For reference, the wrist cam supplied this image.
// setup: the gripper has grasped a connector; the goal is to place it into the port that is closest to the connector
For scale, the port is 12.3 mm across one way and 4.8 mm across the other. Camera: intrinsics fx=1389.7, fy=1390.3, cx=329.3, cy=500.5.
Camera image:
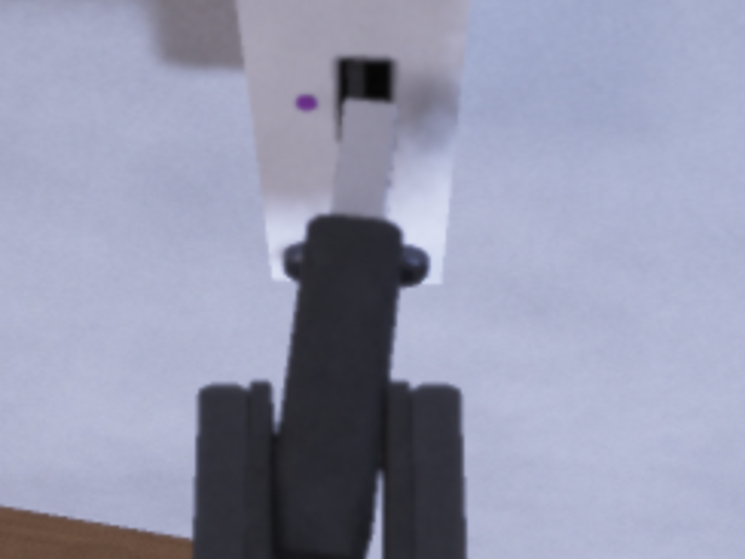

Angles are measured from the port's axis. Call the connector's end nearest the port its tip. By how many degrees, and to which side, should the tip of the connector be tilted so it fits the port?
4° to the left
